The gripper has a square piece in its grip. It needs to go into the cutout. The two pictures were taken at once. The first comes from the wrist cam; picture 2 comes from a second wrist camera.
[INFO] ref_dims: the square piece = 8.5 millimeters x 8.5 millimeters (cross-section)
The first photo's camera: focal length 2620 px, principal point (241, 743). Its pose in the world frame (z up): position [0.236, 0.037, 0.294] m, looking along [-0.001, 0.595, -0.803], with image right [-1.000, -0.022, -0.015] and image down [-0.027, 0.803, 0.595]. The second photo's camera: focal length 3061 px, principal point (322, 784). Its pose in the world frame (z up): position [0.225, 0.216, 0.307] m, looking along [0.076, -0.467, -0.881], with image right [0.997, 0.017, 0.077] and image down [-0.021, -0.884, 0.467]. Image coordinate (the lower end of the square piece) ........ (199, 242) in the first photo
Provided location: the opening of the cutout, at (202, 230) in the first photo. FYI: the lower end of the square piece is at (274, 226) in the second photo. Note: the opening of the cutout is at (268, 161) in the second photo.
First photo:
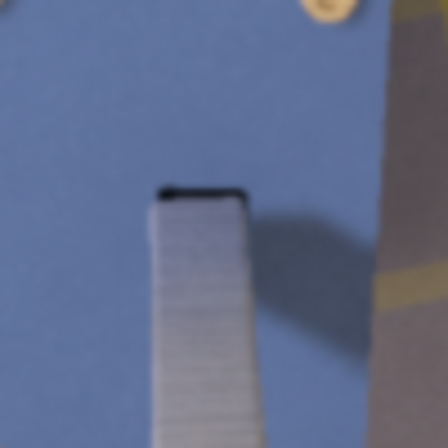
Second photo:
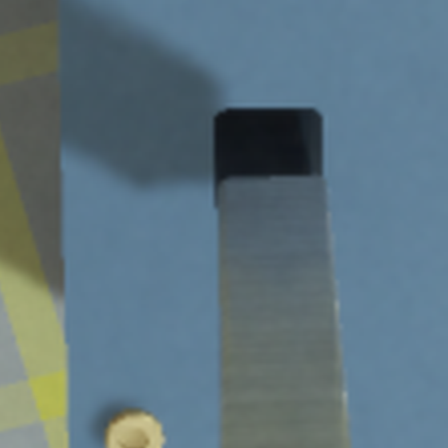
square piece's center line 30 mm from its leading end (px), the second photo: (282, 386)
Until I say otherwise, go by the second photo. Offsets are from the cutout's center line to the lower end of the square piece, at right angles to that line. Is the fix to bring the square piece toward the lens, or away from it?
Toward the lens, 3 mm.
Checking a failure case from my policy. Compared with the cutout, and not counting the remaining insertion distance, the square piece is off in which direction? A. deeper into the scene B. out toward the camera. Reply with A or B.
A
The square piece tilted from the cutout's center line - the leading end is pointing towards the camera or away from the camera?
towards
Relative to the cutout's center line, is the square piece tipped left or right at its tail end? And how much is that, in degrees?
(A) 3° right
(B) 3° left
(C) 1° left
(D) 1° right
B
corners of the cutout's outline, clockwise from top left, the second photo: (213, 108), (323, 108), (321, 213), (213, 214)
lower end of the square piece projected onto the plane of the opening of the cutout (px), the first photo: (202, 203)
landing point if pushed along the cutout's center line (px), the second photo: (268, 195)
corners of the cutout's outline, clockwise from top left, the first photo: (155, 186), (249, 188), (247, 274), (155, 271)
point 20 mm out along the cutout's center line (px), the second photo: (284, 237)
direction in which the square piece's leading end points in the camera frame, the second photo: [-0.03, -0.53, 0.85]
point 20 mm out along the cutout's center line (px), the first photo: (195, 329)
